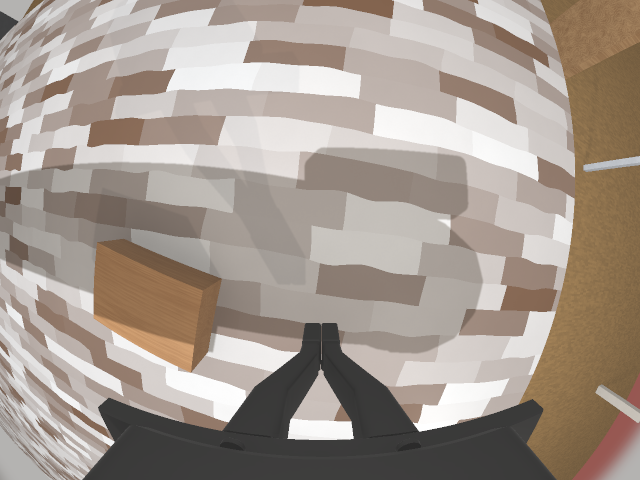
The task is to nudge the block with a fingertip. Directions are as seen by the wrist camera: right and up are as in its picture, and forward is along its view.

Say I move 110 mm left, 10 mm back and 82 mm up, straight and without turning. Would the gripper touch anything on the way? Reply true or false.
false

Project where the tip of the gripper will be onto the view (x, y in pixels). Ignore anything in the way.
(111, 166)

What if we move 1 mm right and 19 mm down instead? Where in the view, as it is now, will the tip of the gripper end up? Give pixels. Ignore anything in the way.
(322, 372)

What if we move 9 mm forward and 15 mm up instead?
(321, 299)
